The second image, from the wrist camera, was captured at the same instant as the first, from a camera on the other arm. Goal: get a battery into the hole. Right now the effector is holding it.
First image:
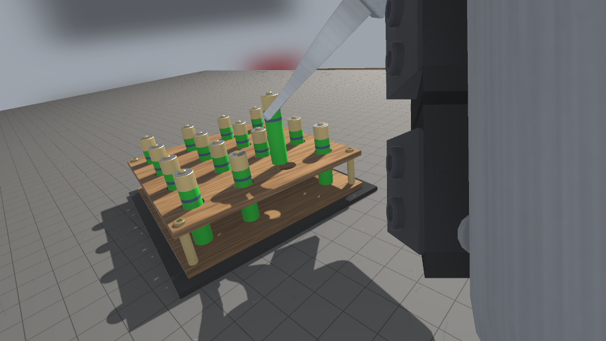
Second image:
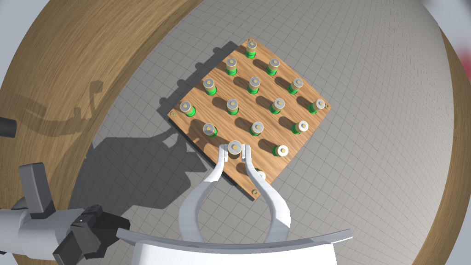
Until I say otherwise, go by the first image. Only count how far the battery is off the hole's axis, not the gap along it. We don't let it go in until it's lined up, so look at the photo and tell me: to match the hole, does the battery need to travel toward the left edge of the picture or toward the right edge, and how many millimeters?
Toward the right edge, 4 mm
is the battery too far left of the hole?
yes
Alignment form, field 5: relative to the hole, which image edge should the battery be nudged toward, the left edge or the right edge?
Right edge
